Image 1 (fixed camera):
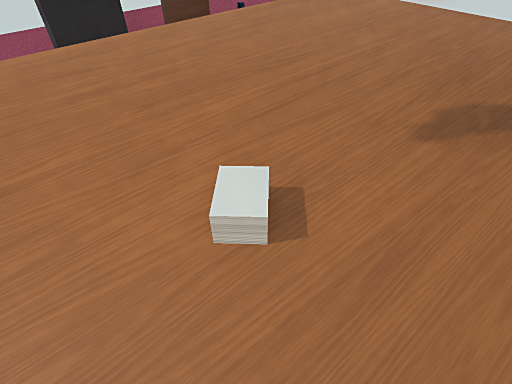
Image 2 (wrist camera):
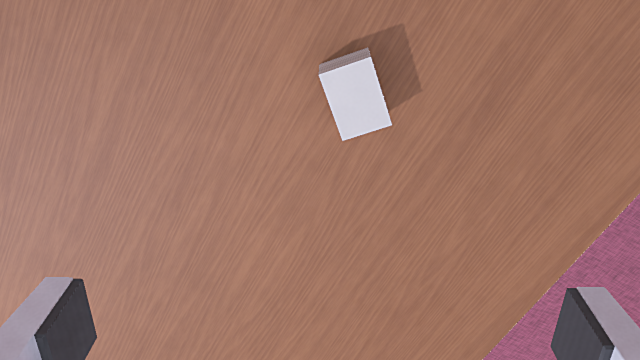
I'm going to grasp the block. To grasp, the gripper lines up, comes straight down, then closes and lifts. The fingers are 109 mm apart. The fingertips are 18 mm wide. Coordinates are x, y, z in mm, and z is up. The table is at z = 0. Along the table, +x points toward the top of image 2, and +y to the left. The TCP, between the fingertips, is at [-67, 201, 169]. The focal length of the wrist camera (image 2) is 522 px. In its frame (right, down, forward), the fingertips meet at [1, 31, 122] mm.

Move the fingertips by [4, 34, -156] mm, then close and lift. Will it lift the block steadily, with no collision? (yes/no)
no

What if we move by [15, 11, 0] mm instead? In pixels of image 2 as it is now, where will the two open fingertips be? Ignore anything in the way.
[28, 255] and [520, 264]

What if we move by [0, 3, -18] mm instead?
[106, 262] and [518, 269]
